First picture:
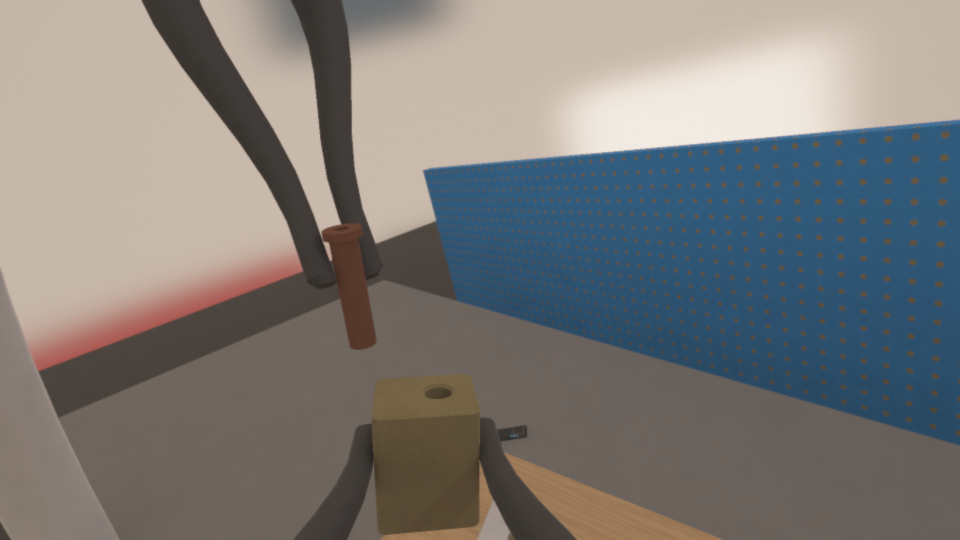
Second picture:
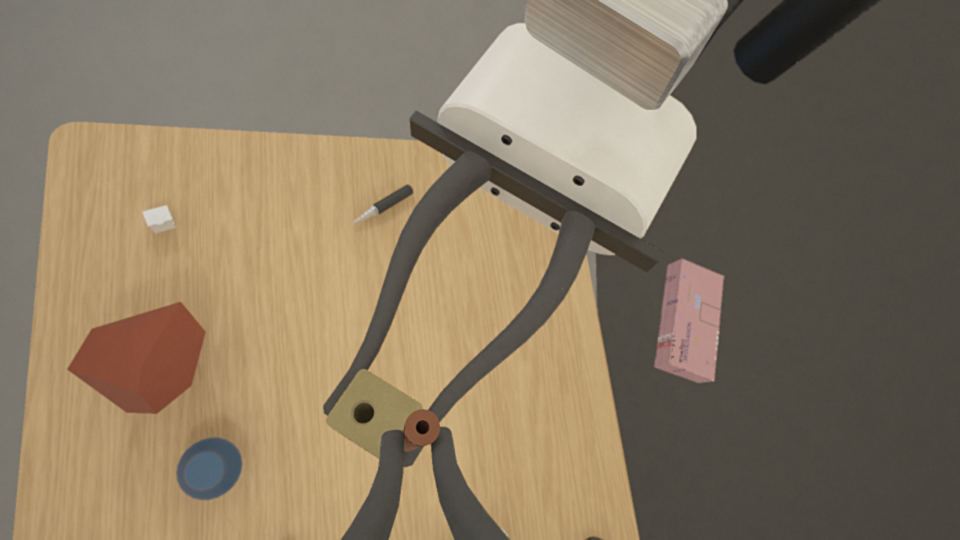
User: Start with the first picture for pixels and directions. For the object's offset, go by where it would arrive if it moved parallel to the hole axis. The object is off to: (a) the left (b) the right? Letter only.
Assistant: a

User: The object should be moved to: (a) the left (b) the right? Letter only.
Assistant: b

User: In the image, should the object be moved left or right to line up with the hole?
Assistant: Right

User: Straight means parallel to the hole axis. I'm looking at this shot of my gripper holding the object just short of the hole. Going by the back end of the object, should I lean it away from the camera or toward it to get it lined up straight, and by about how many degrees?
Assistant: Away from the camera, 5°

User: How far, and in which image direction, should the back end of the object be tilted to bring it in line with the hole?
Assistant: 6° to the right

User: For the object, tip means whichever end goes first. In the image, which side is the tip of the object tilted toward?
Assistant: Right
